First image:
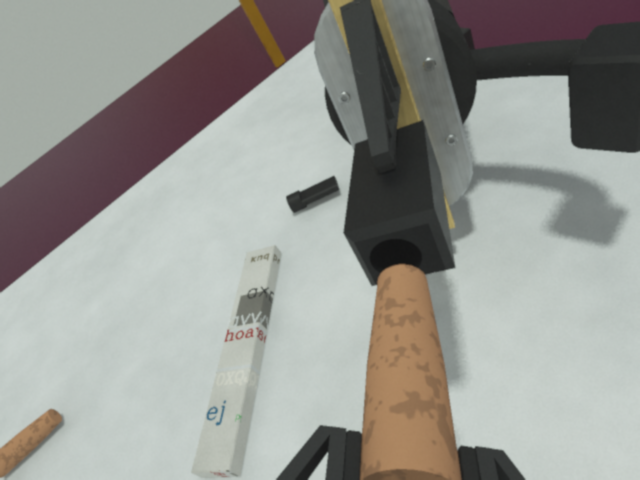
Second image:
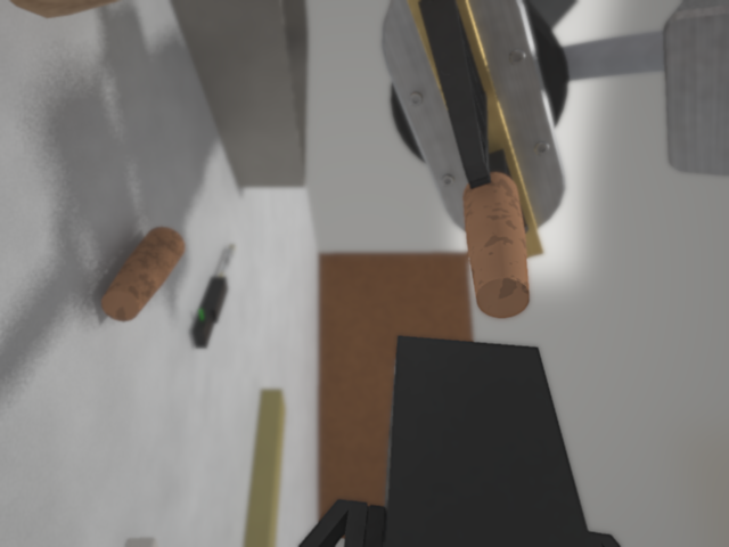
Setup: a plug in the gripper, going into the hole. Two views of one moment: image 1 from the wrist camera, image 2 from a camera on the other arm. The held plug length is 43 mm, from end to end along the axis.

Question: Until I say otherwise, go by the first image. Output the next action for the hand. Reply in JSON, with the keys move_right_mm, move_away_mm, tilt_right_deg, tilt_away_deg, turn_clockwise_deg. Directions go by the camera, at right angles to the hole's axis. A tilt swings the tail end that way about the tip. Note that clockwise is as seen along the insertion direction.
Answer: {"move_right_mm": -1.5, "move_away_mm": 11.4, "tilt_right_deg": 0, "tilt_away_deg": 3, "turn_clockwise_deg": 0}
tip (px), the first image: x=402, y=283
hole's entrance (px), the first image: x=395, y=258
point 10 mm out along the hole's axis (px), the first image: x=395, y=285
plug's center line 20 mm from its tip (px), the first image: x=404, y=357
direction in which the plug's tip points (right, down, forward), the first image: [0.12, -0.61, 0.78]
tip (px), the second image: x=502, y=299
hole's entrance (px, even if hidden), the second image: x=453, y=388
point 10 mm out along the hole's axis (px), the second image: x=450, y=347
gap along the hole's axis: 0.0202 m
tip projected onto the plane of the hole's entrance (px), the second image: x=518, y=374
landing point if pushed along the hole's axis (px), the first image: x=400, y=225
